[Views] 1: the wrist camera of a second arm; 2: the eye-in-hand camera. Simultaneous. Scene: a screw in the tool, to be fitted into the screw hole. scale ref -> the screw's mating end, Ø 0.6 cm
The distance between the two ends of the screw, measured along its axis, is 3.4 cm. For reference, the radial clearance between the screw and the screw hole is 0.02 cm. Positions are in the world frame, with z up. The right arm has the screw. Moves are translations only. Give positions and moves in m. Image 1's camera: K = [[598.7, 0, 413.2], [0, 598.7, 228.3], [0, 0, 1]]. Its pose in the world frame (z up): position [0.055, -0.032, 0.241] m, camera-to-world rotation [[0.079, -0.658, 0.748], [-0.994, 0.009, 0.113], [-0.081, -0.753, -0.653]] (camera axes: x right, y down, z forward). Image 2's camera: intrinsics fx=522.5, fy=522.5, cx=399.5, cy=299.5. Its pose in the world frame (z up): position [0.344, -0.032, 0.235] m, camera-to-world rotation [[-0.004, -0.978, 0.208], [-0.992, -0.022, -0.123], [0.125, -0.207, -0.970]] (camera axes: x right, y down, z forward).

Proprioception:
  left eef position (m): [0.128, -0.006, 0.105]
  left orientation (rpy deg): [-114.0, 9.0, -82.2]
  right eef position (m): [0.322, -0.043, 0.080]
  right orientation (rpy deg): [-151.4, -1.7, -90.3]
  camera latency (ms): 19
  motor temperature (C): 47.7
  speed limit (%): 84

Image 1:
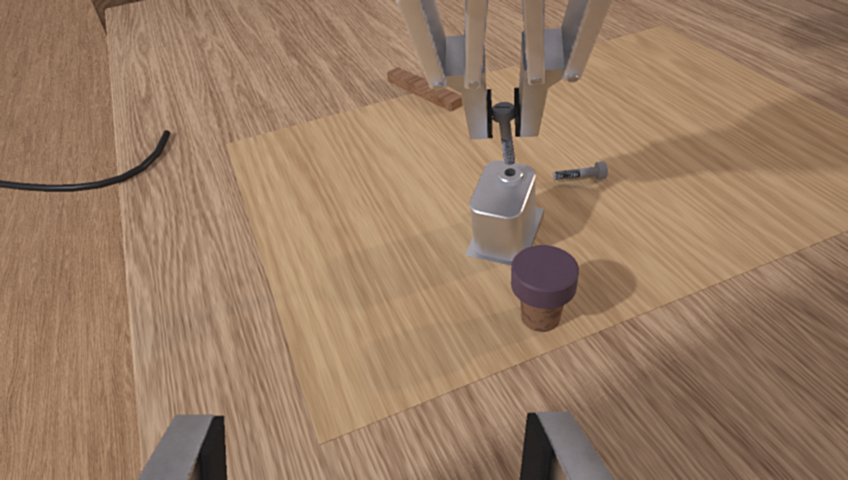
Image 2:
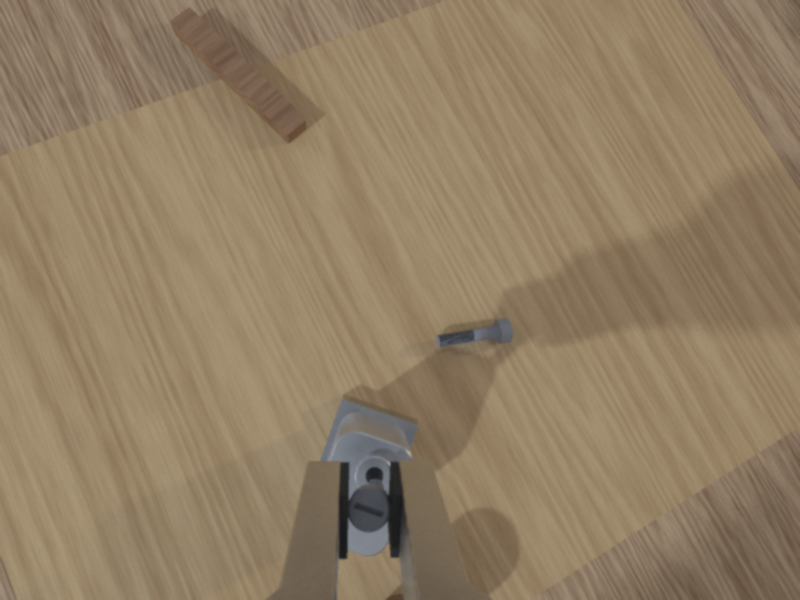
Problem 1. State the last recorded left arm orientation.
[-114.0, 9.0, -82.2]
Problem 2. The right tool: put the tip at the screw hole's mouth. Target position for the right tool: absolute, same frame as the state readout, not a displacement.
[0.325, -0.043, 0.071]
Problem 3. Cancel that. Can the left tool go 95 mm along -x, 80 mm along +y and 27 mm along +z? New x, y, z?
[0.033, 0.074, 0.132]
